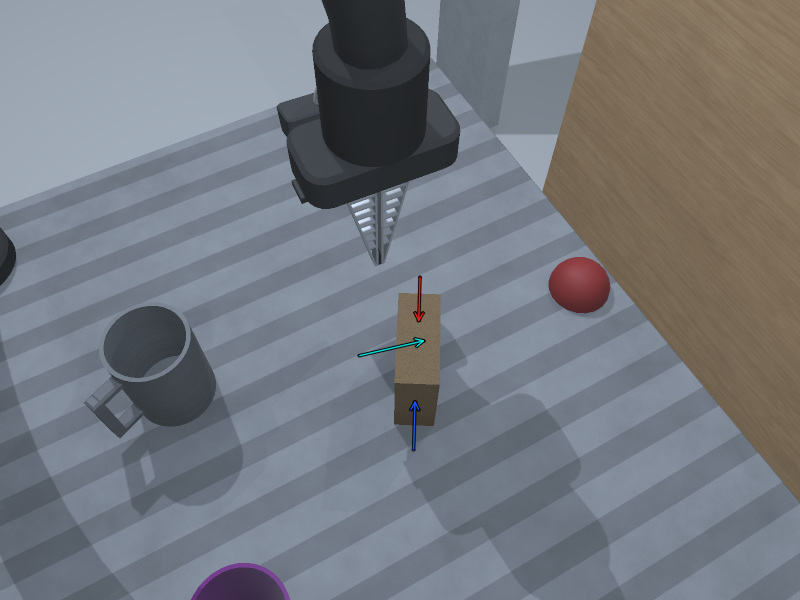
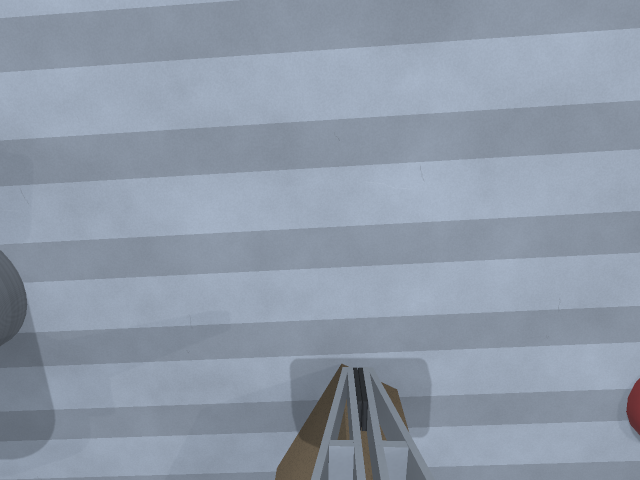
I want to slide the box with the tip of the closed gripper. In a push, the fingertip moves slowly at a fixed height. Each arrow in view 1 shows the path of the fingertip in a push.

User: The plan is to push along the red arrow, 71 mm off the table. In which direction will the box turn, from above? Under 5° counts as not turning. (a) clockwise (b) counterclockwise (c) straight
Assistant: c

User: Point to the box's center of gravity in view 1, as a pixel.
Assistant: [416, 361]
